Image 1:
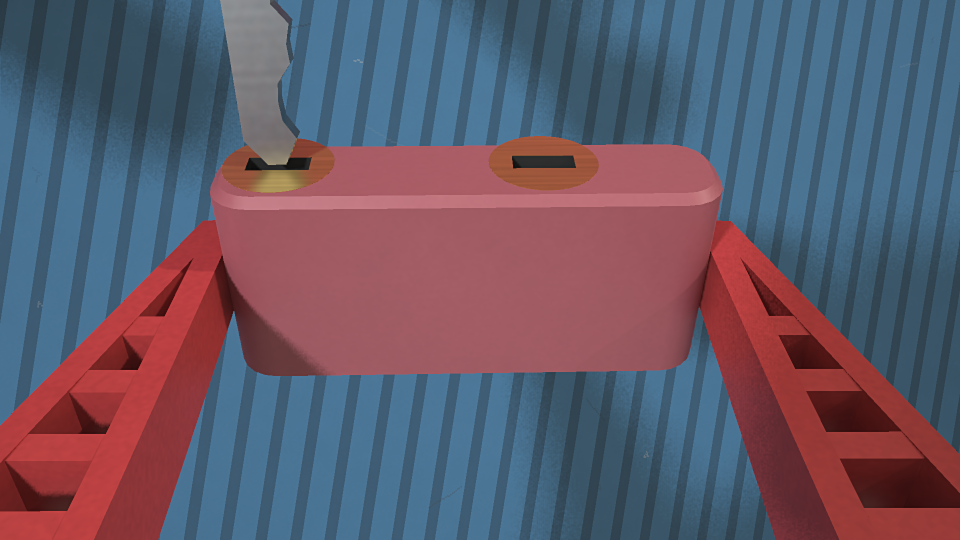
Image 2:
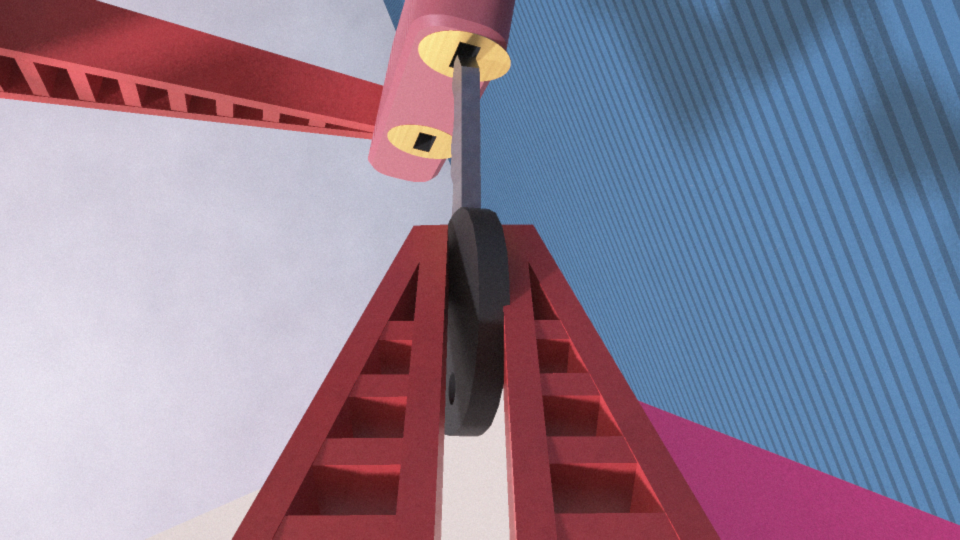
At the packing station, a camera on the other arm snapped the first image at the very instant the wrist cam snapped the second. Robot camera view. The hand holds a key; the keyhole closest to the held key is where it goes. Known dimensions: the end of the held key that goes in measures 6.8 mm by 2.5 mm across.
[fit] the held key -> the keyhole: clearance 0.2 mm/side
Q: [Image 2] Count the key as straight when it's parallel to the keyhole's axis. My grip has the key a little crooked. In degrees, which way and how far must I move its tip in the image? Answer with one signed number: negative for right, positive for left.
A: -9.7°

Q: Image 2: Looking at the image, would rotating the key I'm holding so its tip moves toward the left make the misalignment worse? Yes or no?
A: Yes

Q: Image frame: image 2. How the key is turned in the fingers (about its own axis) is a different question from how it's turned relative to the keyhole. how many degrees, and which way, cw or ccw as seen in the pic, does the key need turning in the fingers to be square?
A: 13.7° ccw
